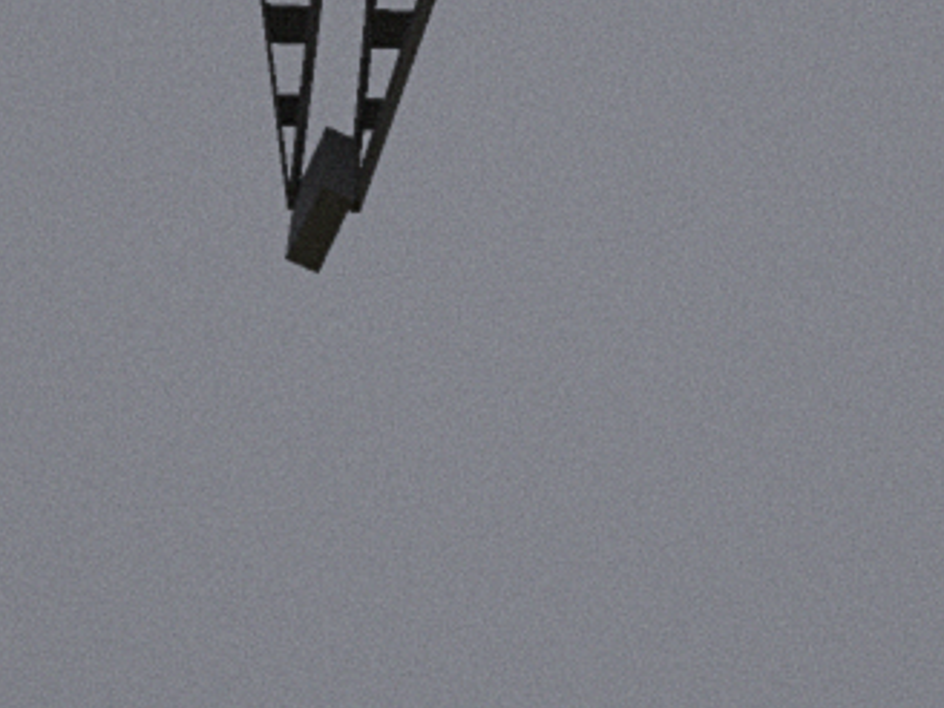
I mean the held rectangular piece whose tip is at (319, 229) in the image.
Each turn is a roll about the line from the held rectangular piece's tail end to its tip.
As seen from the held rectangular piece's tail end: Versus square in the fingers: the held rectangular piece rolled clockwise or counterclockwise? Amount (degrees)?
Counterclockwise, 23°
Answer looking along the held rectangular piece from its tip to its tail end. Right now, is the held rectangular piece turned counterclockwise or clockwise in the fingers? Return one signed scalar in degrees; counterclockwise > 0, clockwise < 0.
-23
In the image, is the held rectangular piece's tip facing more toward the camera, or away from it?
Toward
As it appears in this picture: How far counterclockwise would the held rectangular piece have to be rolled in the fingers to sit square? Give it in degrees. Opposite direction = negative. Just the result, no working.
23
